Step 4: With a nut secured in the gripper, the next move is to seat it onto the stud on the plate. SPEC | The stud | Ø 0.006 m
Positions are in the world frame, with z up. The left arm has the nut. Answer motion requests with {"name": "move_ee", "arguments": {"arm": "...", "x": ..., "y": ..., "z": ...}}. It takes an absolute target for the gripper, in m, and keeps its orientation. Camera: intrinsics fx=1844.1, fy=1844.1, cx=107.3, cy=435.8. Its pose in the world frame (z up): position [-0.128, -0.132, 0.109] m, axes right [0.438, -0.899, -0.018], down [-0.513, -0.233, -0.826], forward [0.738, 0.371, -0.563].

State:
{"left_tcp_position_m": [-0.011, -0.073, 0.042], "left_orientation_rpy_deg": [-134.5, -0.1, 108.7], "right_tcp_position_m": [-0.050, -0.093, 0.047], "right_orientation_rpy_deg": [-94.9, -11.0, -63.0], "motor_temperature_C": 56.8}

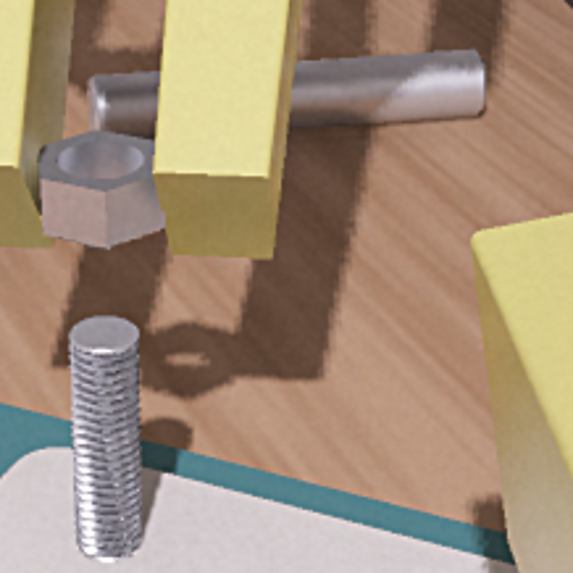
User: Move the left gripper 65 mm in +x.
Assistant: {"name": "move_ee", "arguments": {"arm": "left", "x": 0.054, "y": -0.073, "z": 0.042}}
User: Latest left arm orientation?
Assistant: [-134.5, -0.1, 108.7]
